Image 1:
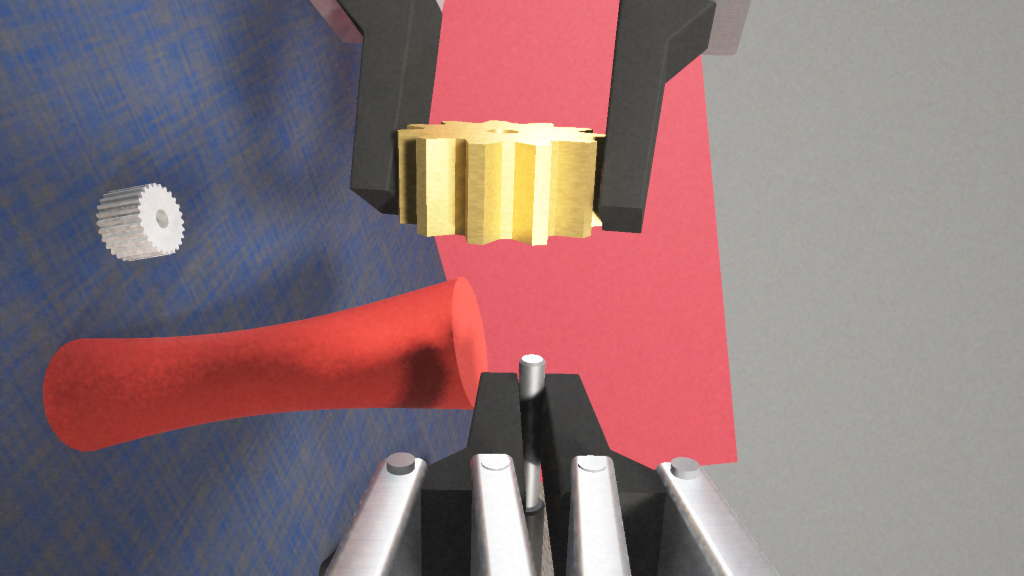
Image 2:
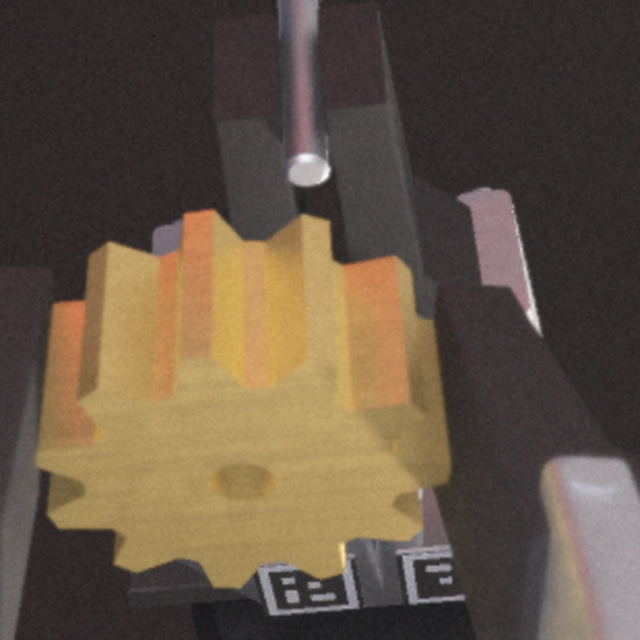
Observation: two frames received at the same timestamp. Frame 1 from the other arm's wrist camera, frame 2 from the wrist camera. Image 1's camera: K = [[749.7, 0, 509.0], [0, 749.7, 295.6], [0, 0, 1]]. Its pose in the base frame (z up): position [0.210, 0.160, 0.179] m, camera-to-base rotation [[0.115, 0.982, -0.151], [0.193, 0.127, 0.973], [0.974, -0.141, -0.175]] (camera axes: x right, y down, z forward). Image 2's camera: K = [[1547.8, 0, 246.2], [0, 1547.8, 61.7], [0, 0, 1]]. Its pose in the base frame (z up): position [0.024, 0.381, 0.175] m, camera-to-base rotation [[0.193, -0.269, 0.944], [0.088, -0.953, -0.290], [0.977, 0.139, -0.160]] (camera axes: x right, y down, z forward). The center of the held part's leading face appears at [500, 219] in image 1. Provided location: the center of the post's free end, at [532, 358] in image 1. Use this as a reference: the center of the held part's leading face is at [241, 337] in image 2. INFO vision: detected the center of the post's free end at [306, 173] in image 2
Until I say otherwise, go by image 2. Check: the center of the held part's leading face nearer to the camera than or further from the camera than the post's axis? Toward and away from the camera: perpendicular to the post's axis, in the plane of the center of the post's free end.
Nearer
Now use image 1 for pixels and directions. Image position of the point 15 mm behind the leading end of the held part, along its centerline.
[502, 144]
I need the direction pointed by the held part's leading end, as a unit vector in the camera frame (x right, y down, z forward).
[-0.03, 0.95, 0.32]
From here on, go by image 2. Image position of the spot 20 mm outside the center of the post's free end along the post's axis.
[312, 303]
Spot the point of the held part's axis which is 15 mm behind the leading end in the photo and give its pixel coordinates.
[242, 459]
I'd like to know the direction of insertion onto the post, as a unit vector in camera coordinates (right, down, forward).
[-0.01, -0.67, 0.74]
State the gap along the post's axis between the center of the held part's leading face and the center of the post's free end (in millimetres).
28.0 mm
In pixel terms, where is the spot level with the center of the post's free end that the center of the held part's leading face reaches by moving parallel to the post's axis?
[240, 149]
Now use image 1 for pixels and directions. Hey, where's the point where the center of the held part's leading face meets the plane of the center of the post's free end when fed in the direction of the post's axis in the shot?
[497, 347]
